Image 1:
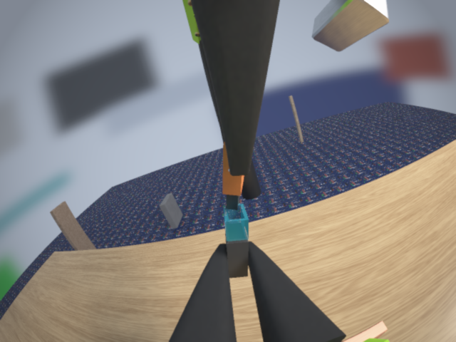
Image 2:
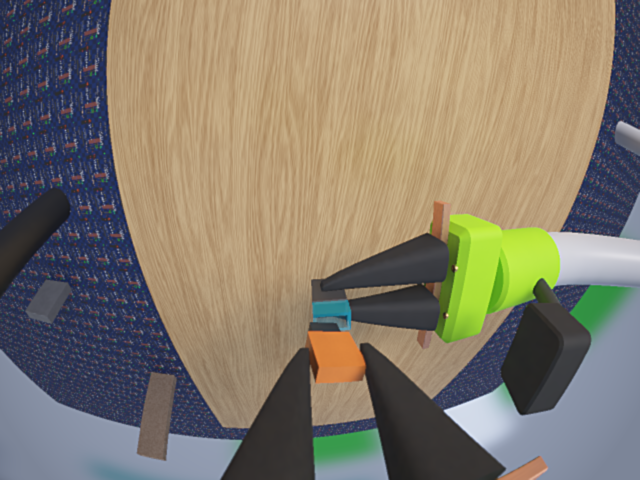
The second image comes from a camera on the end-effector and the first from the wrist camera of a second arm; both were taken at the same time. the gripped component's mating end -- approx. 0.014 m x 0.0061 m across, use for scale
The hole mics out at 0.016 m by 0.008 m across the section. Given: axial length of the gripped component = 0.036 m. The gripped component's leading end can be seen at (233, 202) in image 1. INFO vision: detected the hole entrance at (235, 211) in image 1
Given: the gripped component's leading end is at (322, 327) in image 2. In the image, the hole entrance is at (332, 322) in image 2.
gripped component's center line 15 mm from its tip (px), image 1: (234, 178)
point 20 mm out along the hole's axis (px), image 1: (233, 176)
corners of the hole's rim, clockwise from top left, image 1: (226, 206), (240, 205), (244, 218), (228, 219)
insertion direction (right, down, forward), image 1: [0.04, 0.97, 0.25]
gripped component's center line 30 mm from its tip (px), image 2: (337, 365)
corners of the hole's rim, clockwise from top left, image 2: (316, 317), (347, 315), (347, 327), (317, 329)
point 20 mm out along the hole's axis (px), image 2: (336, 347)
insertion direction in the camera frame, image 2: [-0.05, -0.31, 0.95]
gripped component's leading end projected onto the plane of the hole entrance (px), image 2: (321, 323)
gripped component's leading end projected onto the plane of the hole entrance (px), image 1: (233, 207)
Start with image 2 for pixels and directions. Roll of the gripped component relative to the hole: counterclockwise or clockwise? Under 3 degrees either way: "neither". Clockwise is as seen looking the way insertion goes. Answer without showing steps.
clockwise
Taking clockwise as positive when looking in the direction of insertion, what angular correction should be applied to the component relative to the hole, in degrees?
-13°
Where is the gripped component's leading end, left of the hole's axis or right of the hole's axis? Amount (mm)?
left, 5.4 mm
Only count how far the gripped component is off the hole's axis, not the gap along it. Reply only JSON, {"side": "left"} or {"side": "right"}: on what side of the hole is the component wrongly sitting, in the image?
{"side": "left"}
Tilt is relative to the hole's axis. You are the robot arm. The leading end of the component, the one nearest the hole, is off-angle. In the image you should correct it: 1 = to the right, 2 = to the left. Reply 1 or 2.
1
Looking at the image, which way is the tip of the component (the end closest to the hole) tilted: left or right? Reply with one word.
left
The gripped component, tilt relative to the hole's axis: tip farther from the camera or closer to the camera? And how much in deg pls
farther, 2 degrees
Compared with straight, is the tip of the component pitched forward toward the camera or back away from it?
The tip is pitched back away from the camera.
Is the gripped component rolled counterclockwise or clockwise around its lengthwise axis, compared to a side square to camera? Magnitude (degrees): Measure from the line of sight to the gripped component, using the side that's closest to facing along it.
clockwise, 28 degrees
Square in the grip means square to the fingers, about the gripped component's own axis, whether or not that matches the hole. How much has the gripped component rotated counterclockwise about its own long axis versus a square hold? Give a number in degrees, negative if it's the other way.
-12
